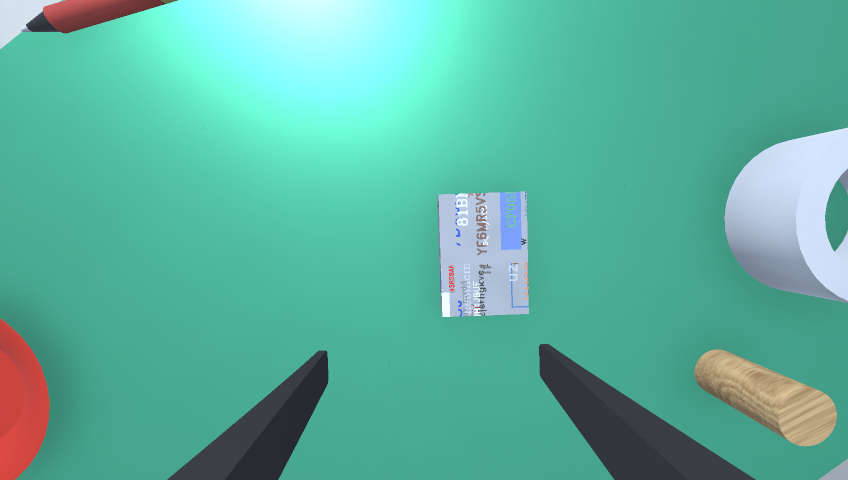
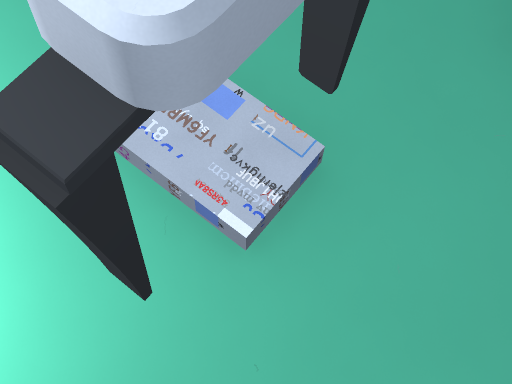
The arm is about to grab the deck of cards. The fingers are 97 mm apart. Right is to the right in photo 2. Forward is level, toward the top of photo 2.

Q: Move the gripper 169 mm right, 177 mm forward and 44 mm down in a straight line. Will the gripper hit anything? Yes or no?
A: No
